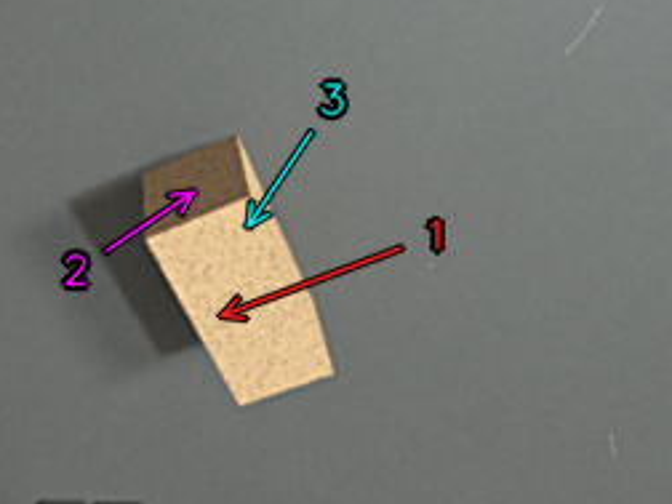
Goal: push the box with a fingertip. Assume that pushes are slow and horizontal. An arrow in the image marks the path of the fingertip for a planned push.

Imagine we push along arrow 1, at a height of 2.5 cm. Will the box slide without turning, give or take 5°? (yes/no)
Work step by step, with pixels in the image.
The push goes from (400, 248) to (221, 315).
In the image, it goes mostly left.
The center of mass is at (238, 274). Projected to the push's height, it's at (239, 282).
The push's line passes below the center of mass.
Pushing left, below the center of mass, turns it clockwise.
Answer: no
